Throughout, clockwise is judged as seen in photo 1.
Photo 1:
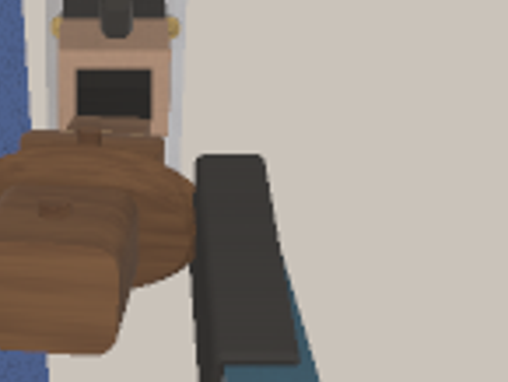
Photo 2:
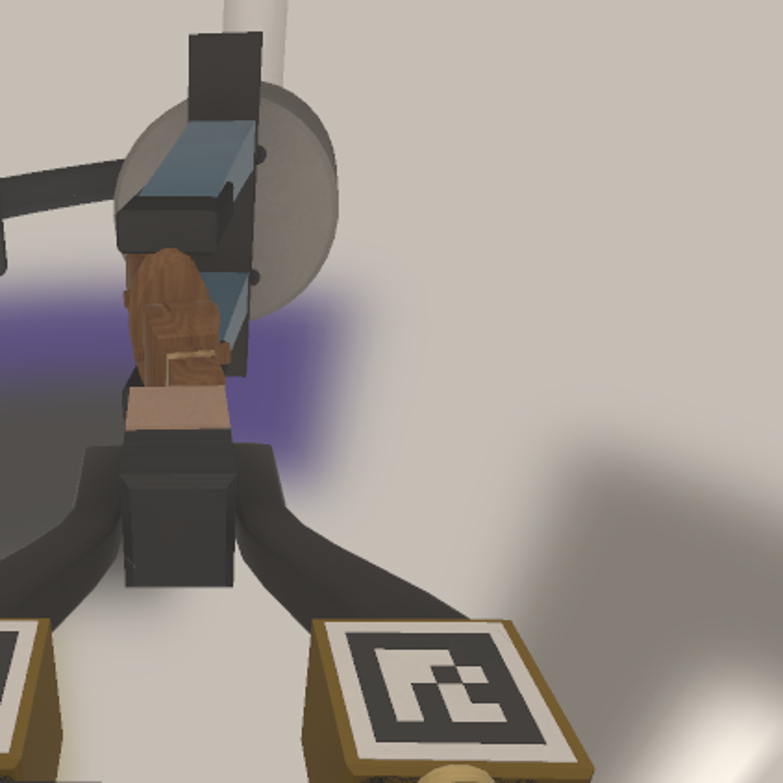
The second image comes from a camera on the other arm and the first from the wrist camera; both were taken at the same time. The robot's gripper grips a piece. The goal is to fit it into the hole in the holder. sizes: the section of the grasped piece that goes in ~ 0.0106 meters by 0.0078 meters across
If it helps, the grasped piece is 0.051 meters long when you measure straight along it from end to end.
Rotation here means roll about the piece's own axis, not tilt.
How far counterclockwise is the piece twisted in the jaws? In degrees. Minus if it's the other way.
-1
